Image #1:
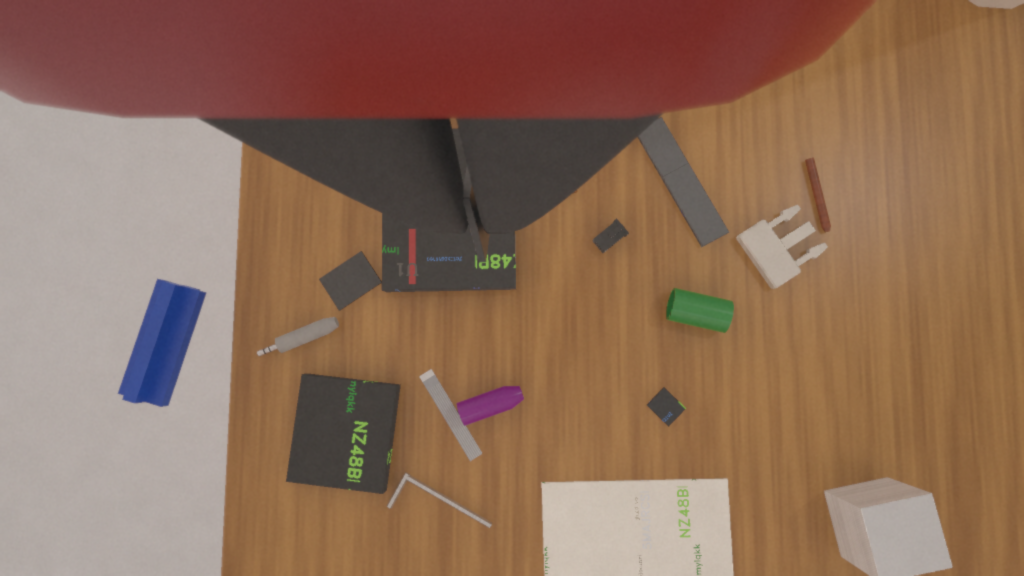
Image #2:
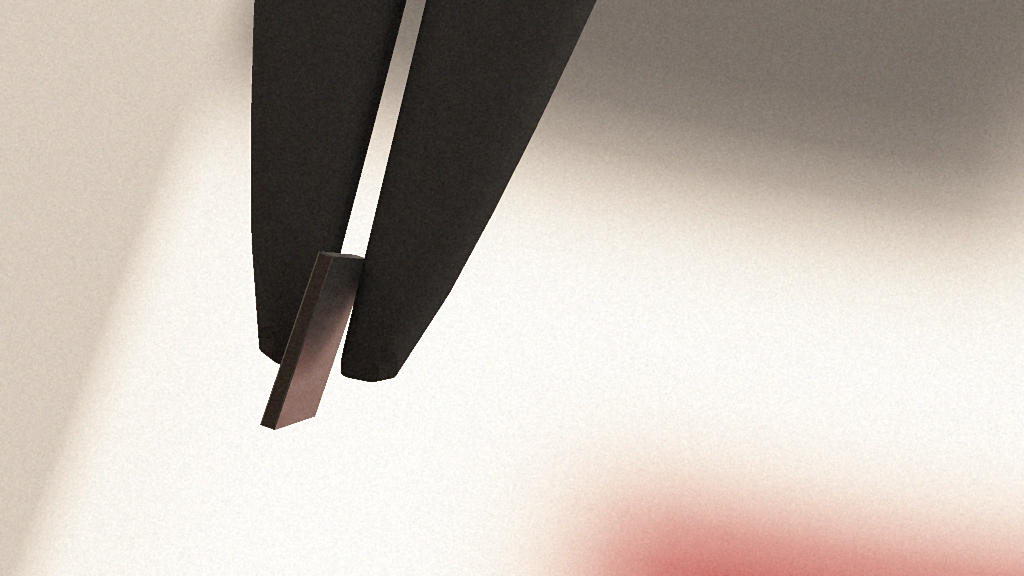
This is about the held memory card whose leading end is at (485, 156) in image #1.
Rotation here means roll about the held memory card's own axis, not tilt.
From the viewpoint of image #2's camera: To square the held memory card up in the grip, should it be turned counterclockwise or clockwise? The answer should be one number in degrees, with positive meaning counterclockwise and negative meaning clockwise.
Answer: 8
